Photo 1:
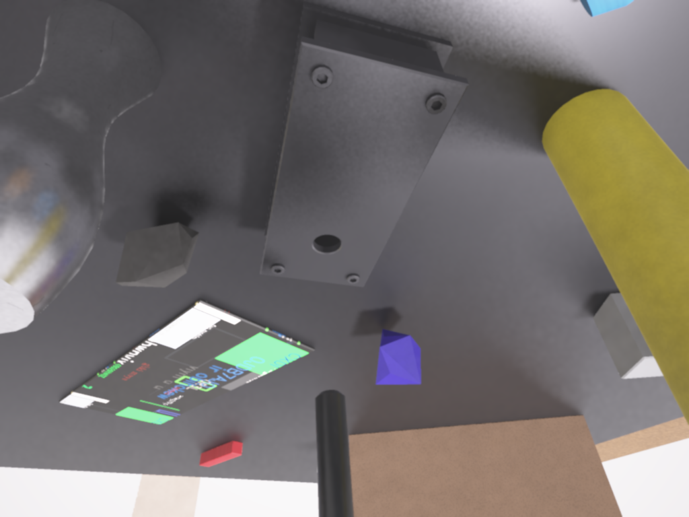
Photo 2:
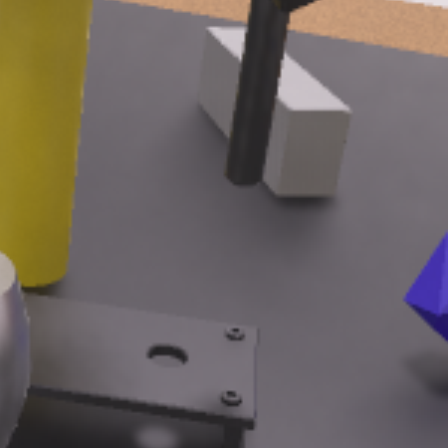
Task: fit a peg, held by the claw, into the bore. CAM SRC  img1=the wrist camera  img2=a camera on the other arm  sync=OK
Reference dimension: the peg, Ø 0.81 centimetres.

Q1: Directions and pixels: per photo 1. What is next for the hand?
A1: Swing the peg's rear end 2.1 degrees left, pivoting on its tip. Move the peg 11.0 mm toward the camera. Then slide it straight in.
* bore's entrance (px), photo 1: (327, 244)
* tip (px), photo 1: (330, 393)
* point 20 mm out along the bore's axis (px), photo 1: (327, 298)
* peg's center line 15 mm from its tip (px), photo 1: (333, 453)
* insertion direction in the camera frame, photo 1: [-0.03, -0.78, 0.62]
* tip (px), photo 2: (242, 182)
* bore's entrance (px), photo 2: (167, 355)
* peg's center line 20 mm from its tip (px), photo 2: (257, 90)
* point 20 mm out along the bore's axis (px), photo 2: (178, 278)
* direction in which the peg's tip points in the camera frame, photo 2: [-0.10, 0.91, 0.40]
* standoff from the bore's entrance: 43.3 mm
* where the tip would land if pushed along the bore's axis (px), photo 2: (214, 355)
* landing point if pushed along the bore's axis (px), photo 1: (328, 266)
